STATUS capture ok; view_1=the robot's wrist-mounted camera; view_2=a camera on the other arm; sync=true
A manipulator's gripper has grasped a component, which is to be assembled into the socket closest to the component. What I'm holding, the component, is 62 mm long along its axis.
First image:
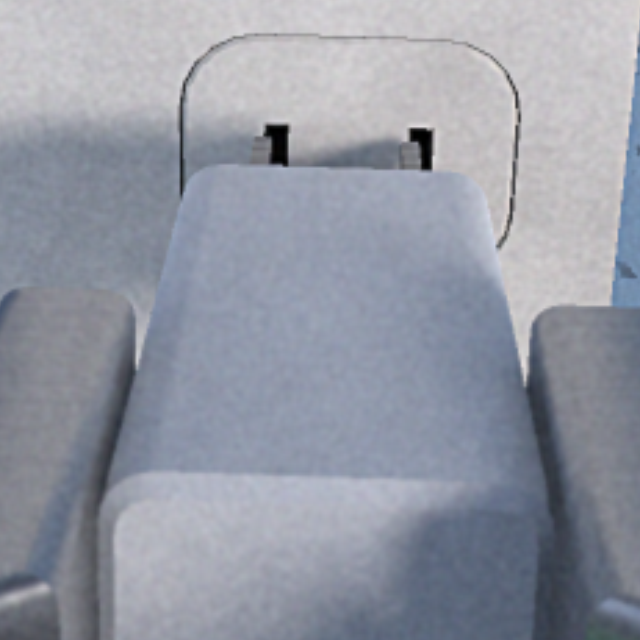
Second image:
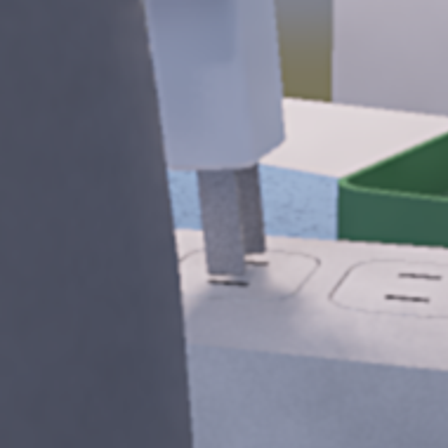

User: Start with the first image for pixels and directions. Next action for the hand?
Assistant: Swing the component's tail end 6 degrees away from the viewer, pivoting on its tip. Move the component 0.1 cm to the right. Then guide it straight in.
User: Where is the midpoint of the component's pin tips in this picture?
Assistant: (335, 171)
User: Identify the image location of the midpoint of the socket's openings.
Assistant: (347, 162)
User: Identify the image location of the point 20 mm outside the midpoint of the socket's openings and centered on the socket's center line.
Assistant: (345, 281)
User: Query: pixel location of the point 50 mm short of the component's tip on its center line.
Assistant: (326, 492)
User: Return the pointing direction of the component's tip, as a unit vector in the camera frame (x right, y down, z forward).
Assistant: [0.02, -0.28, 0.96]
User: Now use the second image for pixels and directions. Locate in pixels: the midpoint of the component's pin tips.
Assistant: (238, 264)
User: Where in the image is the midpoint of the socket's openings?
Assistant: (239, 272)
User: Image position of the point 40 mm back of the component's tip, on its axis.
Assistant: (213, 20)
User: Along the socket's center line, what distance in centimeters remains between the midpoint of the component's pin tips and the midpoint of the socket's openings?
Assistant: 0.2 cm
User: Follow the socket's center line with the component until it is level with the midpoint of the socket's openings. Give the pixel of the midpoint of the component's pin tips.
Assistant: (238, 274)
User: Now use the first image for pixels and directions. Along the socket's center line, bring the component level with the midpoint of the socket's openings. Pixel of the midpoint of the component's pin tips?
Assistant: (335, 162)
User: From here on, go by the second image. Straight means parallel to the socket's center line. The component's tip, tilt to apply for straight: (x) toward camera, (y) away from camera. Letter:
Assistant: y
